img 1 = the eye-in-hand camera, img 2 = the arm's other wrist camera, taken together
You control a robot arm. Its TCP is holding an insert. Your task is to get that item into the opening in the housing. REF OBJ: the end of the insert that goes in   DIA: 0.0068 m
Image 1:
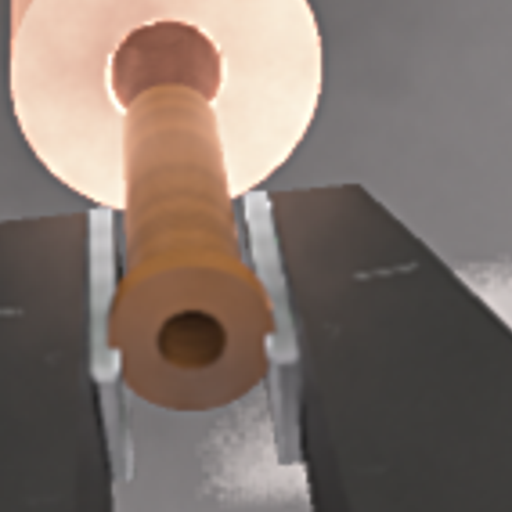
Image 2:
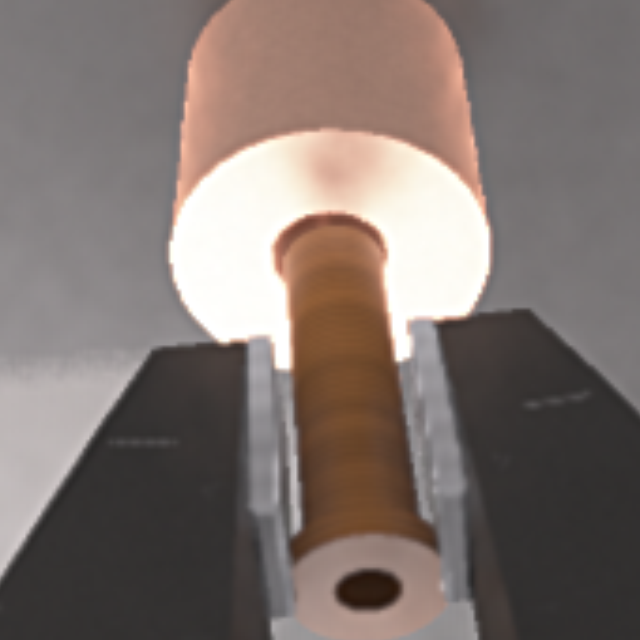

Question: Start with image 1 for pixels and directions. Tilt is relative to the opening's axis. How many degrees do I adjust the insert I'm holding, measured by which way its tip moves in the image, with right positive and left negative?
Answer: -3°
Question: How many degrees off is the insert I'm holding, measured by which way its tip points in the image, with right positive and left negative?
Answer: 3°
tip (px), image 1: x=169, y=127
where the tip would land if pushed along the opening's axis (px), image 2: x=331, y=231
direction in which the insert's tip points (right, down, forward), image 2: [-0.02, -0.61, 0.79]
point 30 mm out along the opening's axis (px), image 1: x=217, y=286
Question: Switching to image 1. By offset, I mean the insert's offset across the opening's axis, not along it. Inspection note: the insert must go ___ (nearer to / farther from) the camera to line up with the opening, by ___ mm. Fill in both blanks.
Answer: Nearer to, 3 mm
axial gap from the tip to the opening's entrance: 4 mm
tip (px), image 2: x=333, y=264
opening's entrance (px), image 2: x=329, y=259
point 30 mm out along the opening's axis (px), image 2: x=340, y=608
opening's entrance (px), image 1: x=166, y=75
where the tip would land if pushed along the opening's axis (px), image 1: x=165, y=108
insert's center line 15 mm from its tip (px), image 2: x=350, y=424
